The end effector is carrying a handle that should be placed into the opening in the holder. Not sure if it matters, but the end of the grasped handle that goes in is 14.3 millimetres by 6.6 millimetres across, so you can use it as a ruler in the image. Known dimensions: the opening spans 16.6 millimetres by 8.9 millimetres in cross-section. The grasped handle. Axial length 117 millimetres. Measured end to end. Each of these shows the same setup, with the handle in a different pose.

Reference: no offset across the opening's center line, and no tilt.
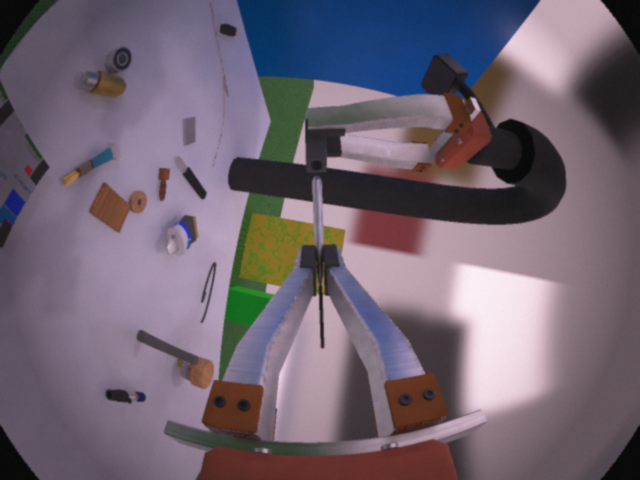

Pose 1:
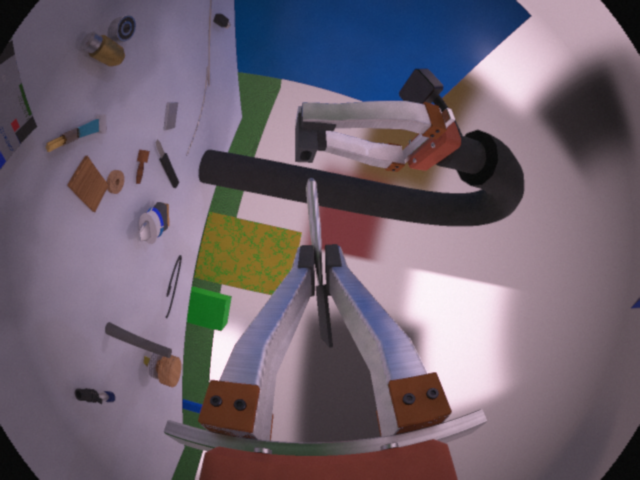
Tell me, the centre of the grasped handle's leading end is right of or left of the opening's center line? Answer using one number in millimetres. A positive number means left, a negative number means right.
-3.4
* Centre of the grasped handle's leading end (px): (310, 180)
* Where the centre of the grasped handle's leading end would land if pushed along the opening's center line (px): (309, 153)
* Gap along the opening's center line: 24.4 mm

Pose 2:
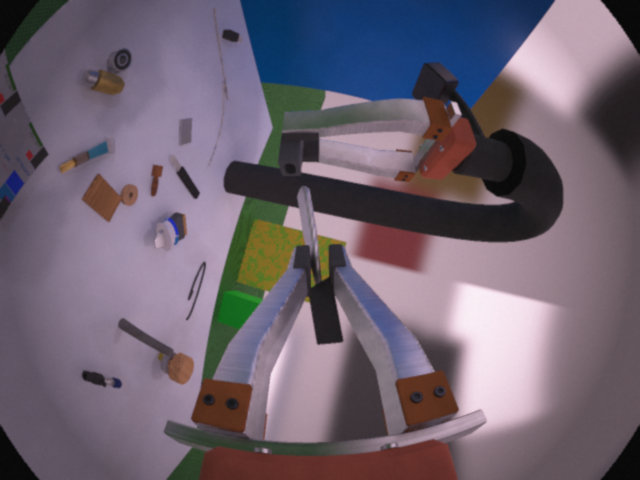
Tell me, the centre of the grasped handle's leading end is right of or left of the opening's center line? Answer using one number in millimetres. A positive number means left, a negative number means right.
-11.1
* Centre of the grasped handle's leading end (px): (302, 189)
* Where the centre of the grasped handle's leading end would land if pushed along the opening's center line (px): (303, 177)
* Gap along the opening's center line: 10.7 mm

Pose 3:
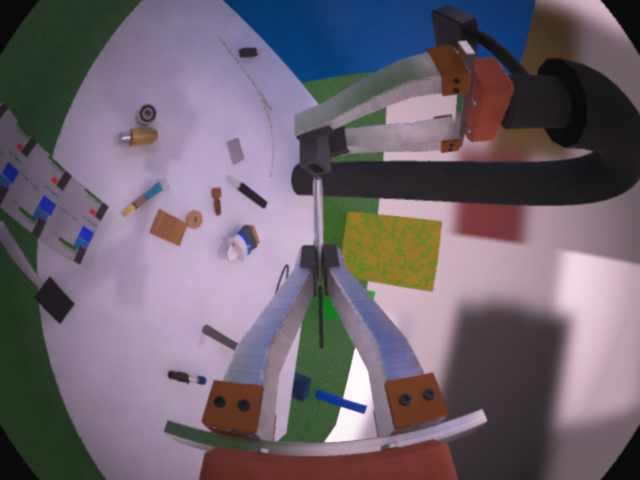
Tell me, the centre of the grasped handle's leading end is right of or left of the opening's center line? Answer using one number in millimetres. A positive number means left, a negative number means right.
-1.0
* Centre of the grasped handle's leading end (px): (317, 178)
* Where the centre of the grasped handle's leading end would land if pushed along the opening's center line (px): (317, 169)
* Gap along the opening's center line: 7.5 mm

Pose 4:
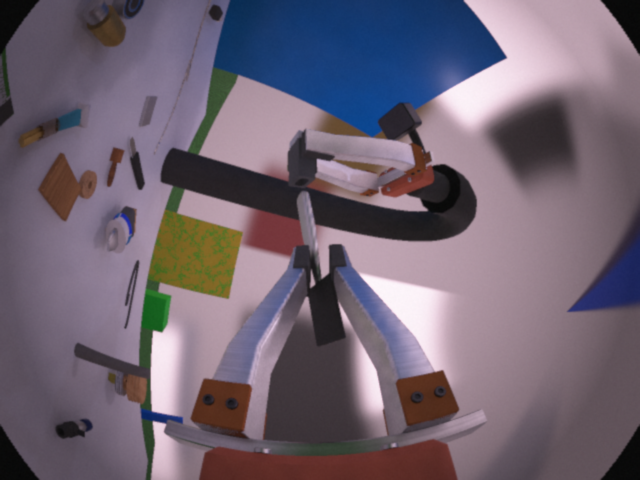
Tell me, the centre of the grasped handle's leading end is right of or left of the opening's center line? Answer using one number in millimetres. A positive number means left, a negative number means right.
-0.2
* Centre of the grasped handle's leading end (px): (302, 194)
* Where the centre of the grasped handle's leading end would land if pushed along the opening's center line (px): (301, 182)
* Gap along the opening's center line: 10.6 mm

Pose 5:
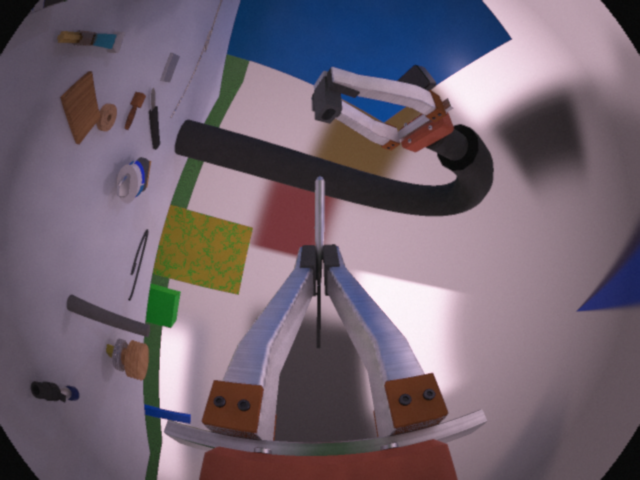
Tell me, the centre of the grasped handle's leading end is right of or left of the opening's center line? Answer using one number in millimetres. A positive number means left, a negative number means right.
+9.1
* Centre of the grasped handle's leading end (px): (320, 179)
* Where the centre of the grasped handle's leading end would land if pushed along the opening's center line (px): (317, 116)
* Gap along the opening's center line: 59.9 mm
